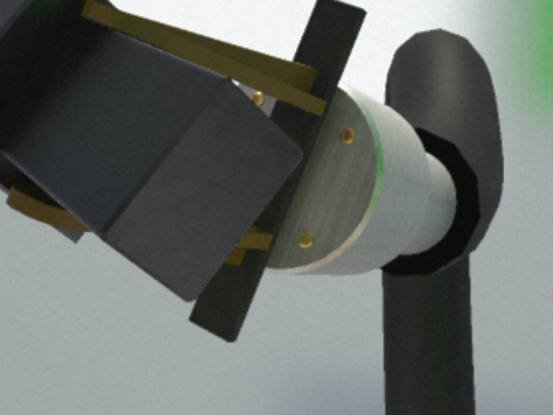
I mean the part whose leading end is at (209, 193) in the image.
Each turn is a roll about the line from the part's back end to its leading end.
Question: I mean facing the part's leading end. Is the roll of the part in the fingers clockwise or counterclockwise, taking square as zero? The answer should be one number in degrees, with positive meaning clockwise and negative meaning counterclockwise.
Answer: 19
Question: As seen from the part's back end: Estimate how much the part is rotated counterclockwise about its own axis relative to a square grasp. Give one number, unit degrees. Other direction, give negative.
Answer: 19
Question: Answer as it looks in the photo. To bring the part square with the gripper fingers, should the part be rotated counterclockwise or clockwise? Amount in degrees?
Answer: 19 degrees counterclockwise
